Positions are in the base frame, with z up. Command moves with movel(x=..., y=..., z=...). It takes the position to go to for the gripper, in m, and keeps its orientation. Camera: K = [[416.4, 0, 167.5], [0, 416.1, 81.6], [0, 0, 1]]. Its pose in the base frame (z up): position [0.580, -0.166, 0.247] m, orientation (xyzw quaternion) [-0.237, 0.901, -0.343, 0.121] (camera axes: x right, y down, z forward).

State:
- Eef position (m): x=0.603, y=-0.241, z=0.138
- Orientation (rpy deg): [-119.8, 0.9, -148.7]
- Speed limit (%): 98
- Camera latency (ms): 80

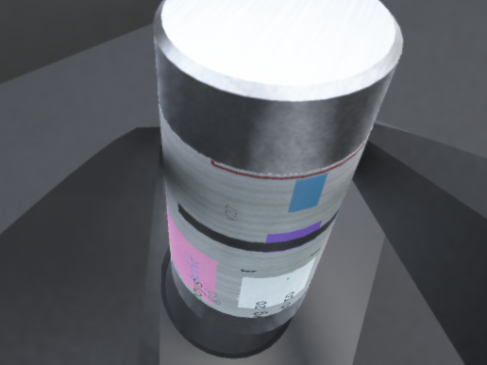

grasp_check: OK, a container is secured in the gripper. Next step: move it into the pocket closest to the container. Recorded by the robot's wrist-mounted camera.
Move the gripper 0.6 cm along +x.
movel(x=0.609, y=-0.241, z=0.138)

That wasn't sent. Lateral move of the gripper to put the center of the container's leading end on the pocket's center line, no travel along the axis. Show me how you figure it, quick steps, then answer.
Now at x=0.603, y=-0.241, z=0.138
Move by x=0.003, y=0.002, z=0.000
x: 0.603 + 0.003 = 0.606
y: -0.241 + 0.002 = -0.239
z: 0.138 + 0.000 = 0.138
So: movel(x=0.606, y=-0.239, z=0.138)
